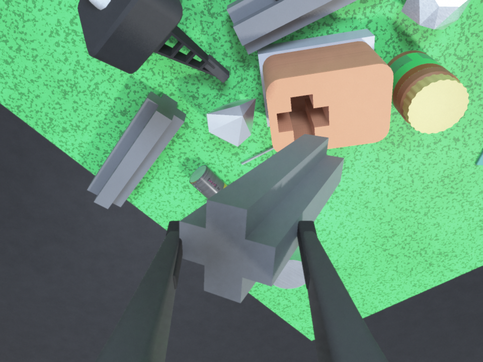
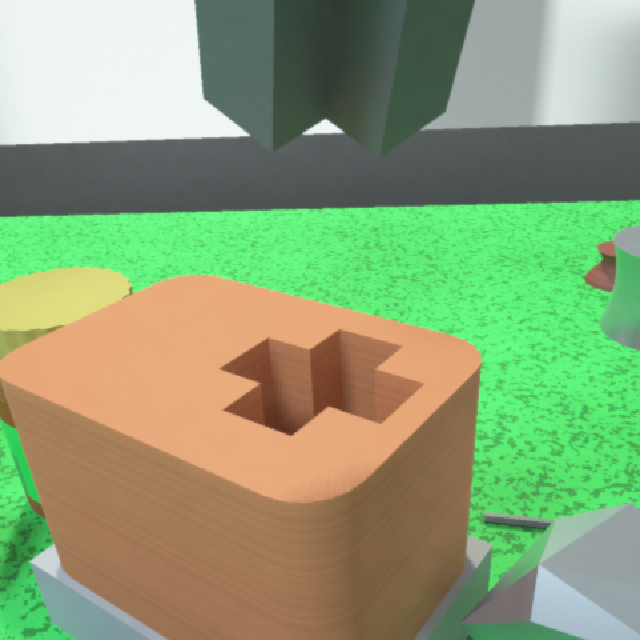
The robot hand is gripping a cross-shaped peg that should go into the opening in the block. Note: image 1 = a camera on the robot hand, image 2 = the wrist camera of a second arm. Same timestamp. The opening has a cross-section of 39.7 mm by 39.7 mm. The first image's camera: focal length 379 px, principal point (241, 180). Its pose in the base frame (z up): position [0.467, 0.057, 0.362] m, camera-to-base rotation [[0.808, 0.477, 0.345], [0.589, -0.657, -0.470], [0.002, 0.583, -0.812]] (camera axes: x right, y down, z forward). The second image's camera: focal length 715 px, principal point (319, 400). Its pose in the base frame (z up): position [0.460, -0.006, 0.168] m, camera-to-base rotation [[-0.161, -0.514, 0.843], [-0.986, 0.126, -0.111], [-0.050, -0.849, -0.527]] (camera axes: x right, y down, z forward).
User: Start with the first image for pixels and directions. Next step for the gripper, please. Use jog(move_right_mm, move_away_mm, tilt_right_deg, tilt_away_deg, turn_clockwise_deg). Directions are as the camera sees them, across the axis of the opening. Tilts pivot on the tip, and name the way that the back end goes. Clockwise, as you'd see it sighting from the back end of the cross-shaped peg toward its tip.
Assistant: jog(2.3, -4.5, 18, 24, -9)
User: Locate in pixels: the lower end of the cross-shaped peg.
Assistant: (312, 164)
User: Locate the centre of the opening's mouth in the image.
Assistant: (303, 119)
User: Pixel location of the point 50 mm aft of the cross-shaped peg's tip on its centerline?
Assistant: (289, 187)
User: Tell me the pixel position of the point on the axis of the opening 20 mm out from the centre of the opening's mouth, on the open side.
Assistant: (306, 131)
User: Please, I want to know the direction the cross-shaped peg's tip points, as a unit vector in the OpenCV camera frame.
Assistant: [0.42, -0.29, 0.86]
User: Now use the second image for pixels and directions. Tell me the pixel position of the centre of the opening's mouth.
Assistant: (318, 376)
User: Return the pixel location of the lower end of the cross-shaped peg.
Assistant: (325, 72)
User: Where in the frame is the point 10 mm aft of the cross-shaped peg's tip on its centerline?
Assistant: (330, 14)
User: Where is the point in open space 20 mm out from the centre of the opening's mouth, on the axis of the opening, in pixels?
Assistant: (313, 283)
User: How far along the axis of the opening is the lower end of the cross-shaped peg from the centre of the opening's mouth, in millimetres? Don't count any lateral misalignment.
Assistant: 56 mm
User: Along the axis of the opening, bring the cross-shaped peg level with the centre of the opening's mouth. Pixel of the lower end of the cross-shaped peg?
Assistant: (337, 367)
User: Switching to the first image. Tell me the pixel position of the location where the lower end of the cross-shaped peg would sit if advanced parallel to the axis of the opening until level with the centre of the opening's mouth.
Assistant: (301, 125)
